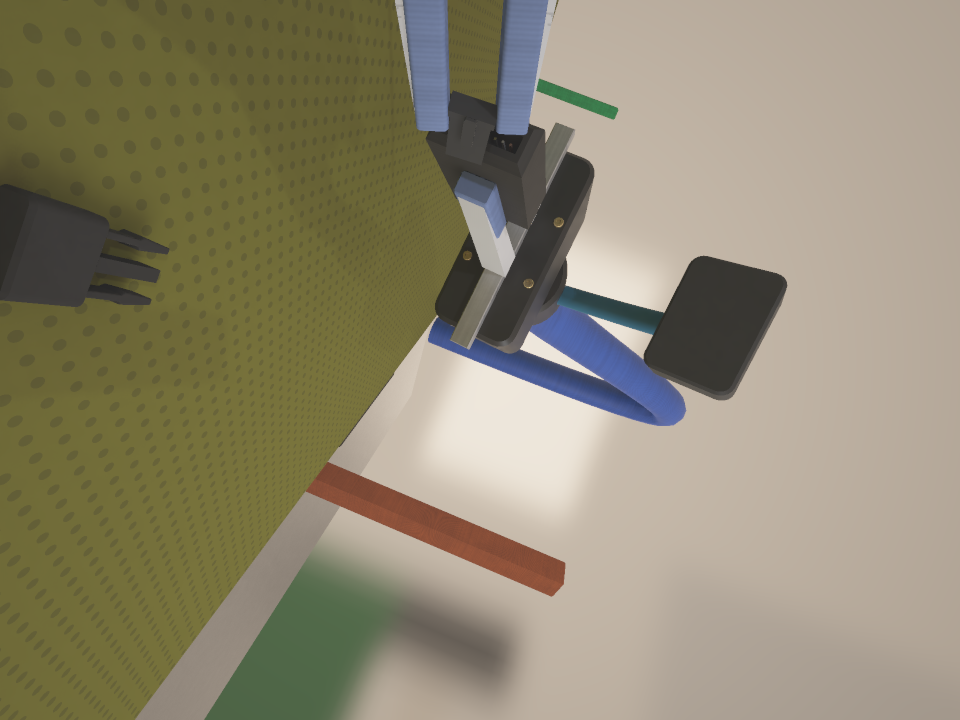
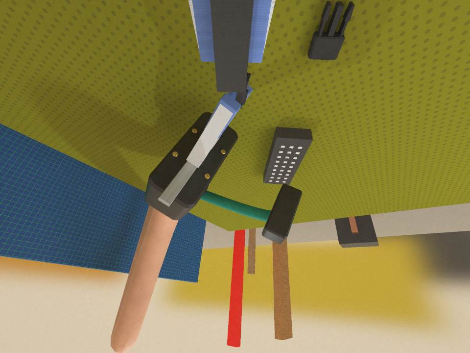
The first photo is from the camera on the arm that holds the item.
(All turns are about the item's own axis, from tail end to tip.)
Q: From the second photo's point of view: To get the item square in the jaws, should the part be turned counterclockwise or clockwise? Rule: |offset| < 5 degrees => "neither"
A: clockwise
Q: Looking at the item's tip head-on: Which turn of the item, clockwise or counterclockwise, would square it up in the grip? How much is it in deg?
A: clockwise, 12 degrees
